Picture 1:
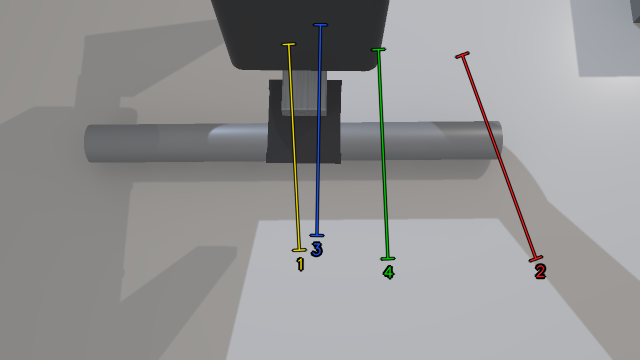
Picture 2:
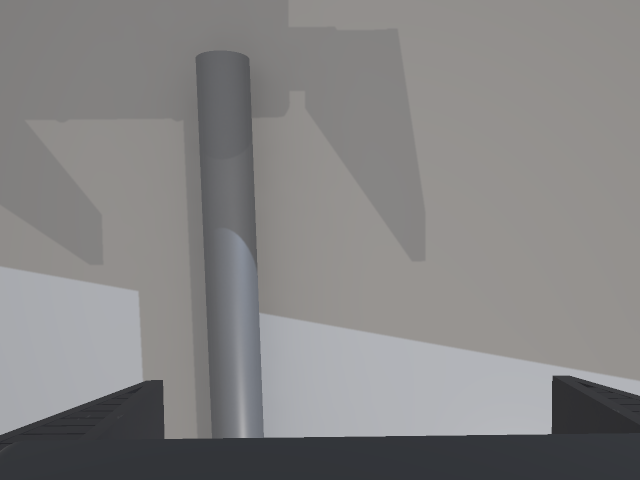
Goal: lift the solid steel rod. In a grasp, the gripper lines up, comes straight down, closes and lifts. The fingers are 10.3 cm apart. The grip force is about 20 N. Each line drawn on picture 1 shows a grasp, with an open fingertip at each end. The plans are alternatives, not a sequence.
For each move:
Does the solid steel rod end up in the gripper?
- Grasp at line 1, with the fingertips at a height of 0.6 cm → Yes.
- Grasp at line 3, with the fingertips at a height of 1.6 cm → No.
